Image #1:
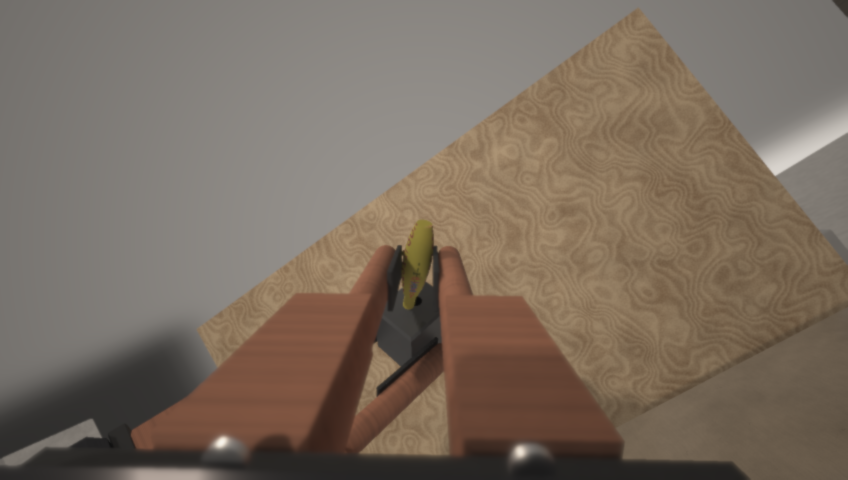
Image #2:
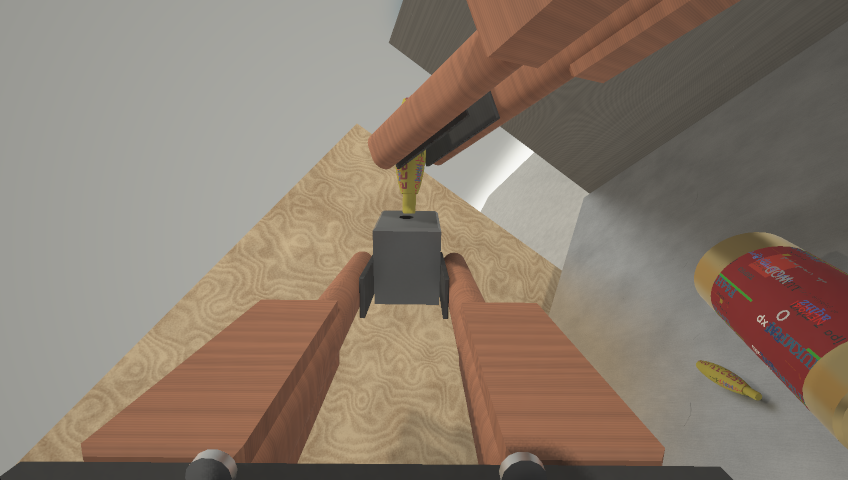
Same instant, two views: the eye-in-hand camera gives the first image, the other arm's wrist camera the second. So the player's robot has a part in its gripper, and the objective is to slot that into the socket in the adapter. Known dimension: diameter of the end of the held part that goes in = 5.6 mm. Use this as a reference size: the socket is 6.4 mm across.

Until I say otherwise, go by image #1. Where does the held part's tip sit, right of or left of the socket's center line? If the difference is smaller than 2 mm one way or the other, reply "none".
left
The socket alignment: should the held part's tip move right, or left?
right
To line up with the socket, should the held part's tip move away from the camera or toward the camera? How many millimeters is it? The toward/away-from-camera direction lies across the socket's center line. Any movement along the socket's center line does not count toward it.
away, 6 mm
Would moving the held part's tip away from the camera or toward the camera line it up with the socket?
away
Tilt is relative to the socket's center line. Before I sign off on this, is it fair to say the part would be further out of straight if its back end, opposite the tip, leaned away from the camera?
Yes
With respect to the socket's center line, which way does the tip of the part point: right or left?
left
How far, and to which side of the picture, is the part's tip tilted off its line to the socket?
10° to the left
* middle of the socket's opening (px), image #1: (416, 300)
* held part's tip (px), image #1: (408, 306)
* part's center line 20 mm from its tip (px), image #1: (414, 274)
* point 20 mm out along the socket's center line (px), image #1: (415, 274)
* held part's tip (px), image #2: (408, 213)
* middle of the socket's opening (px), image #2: (406, 217)
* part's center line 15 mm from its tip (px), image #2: (409, 178)
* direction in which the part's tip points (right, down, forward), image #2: [-0.02, 1.00, 0.06]
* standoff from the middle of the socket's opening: 3 mm
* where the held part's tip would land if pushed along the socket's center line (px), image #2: (408, 221)
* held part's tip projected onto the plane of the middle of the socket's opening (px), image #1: (408, 310)
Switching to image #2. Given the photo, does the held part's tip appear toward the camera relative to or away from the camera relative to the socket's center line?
toward
